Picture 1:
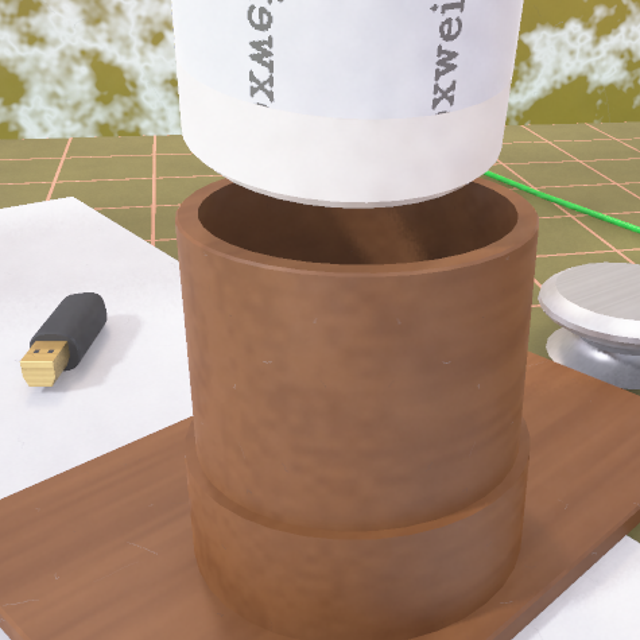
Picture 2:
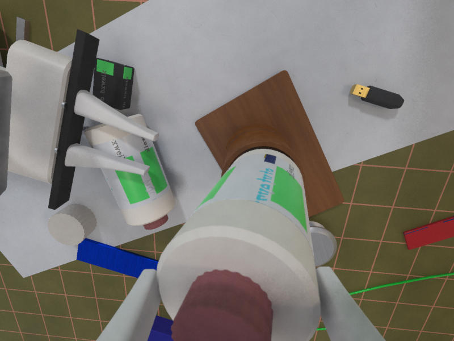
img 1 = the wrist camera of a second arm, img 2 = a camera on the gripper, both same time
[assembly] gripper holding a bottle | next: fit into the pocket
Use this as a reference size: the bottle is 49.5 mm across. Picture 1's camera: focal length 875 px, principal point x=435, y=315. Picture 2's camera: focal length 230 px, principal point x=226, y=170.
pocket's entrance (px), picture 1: x=360, y=207
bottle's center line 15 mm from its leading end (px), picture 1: x=347, y=45
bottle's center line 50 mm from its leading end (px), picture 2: x=252, y=225
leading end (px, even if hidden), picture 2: x=263, y=184
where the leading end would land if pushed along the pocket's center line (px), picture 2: x=262, y=178
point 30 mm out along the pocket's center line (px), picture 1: x=360, y=15
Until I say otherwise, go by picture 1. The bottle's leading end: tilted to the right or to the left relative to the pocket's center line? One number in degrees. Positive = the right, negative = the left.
-2
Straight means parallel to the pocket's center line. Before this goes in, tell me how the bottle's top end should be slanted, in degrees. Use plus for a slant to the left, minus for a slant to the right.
+2°
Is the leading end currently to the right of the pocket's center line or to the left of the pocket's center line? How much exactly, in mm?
left, 2.5 mm
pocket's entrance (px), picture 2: x=262, y=181
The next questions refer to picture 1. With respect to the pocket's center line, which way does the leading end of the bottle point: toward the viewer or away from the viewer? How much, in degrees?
away, 11°
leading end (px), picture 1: x=344, y=138
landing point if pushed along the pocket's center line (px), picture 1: x=345, y=208
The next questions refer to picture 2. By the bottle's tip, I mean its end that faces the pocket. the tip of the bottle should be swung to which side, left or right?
left
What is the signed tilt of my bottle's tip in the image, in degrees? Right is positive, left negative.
11°
